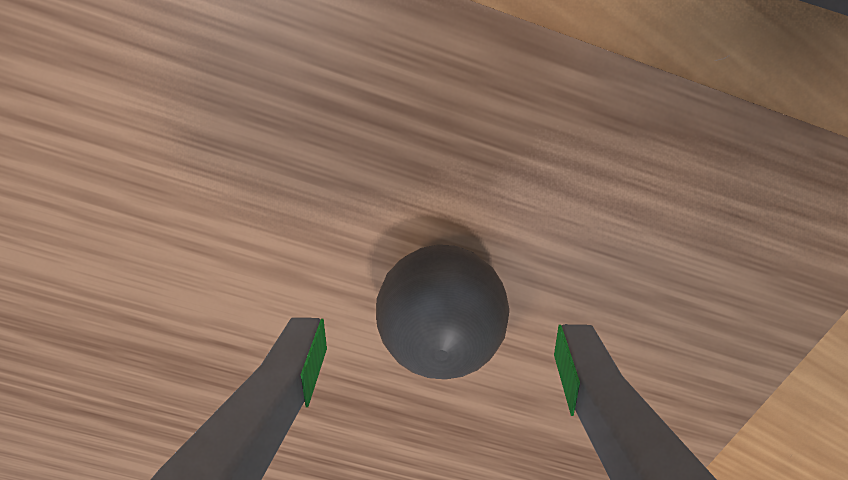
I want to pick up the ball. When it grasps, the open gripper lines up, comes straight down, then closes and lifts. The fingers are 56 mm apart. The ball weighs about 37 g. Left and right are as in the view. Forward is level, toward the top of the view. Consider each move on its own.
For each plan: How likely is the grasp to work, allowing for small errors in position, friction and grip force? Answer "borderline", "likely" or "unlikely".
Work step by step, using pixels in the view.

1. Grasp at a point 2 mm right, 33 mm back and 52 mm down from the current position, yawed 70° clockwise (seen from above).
Open fingertips: (419, 253) and (469, 372)
Their height above the table: 28 mm
Way in: clear.
The fingers overlap it by 21 mm from their tips.
Width at the pads: 47 mm
Once gripped, the pads press on it about 10° from head-on.
Weight: about 37 g
Center of mass: (442, 310), 2 mm horizontally from the middle of where it's gripped
The pads can hold that.
Answer: likely

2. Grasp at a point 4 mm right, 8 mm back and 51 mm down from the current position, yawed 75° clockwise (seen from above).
Open fingertips: (433, 186) and (472, 325)
Their height above the table: 29 mm
Way in: a finger hits the ball at (461, 362).
Answer: unlikely

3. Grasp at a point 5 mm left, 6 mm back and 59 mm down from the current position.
Open fingertips: (347, 240) and (506, 244)
Their height above the table: 21 mm
Way in: clear.
The fingers overlap it by 13 mm from their tips.
They only catch its edge, so the first finger pushes it aside.
Answer: unlikely
